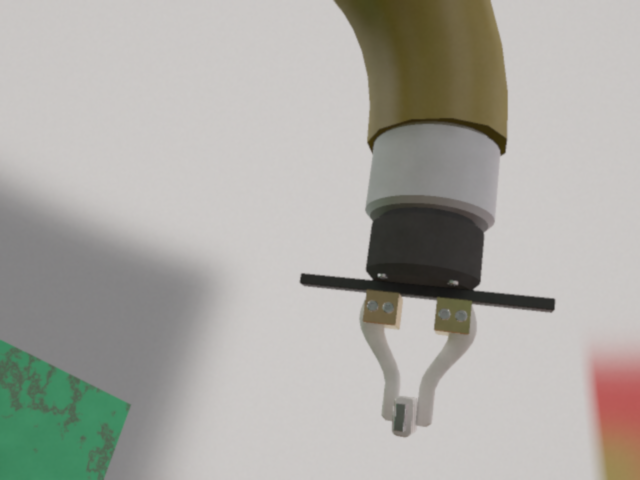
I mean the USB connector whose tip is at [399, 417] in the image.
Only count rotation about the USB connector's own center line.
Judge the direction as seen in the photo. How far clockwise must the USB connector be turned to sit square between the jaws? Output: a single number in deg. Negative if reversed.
0.0

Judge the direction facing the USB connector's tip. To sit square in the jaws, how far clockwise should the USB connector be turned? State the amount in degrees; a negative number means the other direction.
0.0
